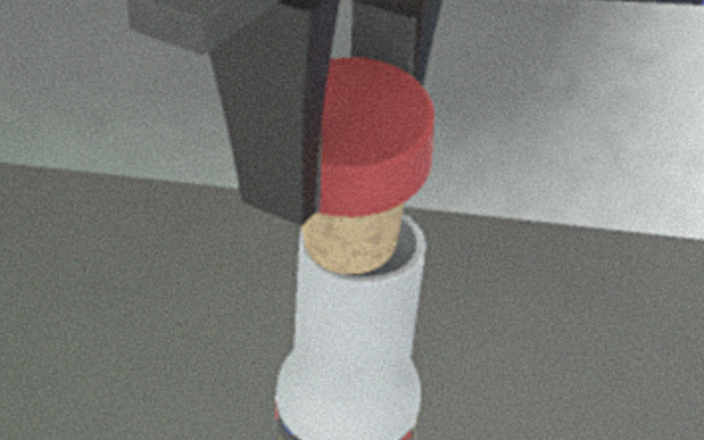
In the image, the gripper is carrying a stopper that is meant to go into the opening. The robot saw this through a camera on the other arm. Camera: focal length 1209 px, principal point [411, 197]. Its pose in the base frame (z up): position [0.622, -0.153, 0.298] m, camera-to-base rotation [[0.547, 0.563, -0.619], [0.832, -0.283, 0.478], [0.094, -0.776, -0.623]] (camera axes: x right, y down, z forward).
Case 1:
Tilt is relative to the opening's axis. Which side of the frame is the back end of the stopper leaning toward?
Left
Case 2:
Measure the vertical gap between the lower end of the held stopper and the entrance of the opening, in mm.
4.4 mm
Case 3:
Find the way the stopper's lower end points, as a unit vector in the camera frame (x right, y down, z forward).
[-0.03, 0.68, 0.73]
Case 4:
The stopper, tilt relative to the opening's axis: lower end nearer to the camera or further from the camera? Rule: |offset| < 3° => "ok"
Further
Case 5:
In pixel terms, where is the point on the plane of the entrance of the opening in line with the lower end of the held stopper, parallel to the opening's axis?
[349, 253]
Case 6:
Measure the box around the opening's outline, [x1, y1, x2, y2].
[308, 205, 416, 276]
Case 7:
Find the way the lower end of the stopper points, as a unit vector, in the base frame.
[-0.08, 0.13, -0.99]
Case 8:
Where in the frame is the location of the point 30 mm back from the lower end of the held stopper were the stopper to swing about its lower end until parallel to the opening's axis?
[360, 119]
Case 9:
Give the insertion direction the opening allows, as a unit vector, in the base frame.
[0.00, 0.00, -1.00]
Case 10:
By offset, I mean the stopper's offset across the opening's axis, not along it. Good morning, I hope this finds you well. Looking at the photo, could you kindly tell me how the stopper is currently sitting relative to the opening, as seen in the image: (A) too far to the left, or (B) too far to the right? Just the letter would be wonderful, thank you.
A
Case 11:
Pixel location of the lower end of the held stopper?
[350, 237]
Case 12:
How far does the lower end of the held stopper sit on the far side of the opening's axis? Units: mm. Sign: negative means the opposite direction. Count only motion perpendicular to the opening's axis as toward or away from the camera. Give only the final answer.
-4.9
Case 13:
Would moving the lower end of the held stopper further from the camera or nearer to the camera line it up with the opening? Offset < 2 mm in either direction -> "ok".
Further
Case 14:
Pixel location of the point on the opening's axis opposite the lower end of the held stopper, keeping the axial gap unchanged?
[364, 223]
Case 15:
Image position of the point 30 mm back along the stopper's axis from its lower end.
[349, 133]
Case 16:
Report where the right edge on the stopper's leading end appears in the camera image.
[397, 240]
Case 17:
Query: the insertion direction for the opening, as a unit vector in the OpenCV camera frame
[-0.09, 0.78, 0.62]
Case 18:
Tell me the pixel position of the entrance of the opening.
[362, 239]
